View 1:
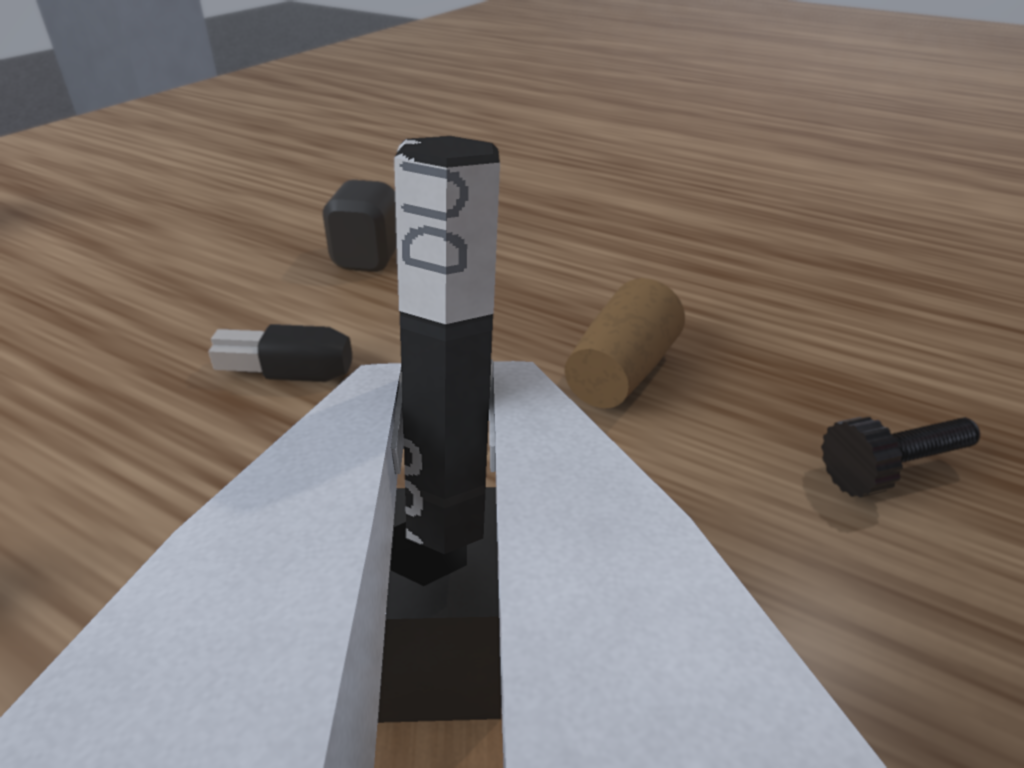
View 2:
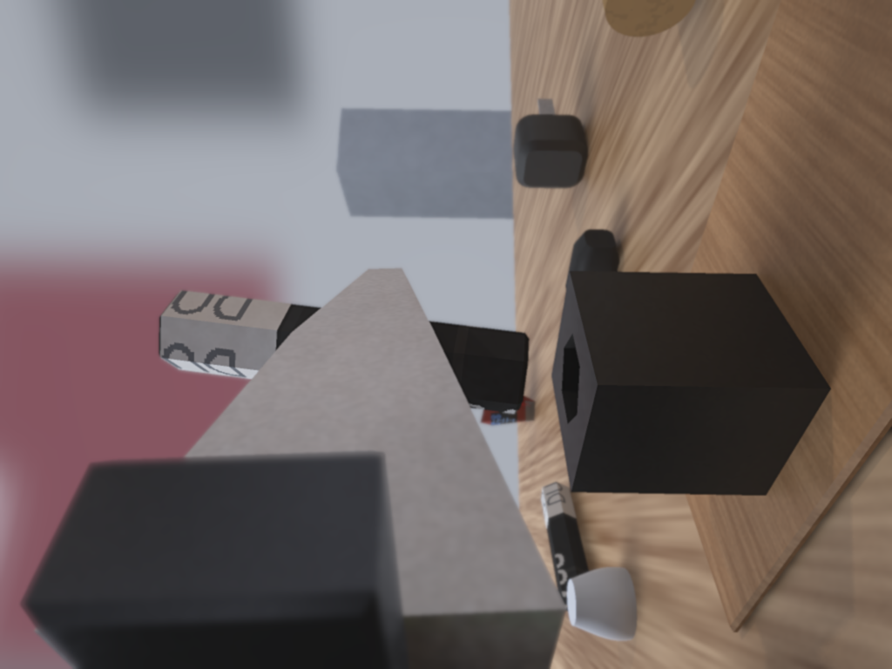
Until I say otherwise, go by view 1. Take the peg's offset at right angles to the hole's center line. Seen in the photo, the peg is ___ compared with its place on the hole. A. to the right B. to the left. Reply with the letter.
A
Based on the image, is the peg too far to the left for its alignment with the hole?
No
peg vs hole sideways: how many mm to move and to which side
3.4 mm, left
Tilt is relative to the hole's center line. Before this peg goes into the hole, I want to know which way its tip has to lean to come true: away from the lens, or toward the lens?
Away from the lens
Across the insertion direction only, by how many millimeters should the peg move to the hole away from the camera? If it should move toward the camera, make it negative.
+3.1 mm
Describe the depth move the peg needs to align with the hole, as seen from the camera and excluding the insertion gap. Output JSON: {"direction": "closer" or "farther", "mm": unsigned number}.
{"direction": "farther", "mm": 3.1}
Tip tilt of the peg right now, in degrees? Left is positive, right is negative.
+2.9°
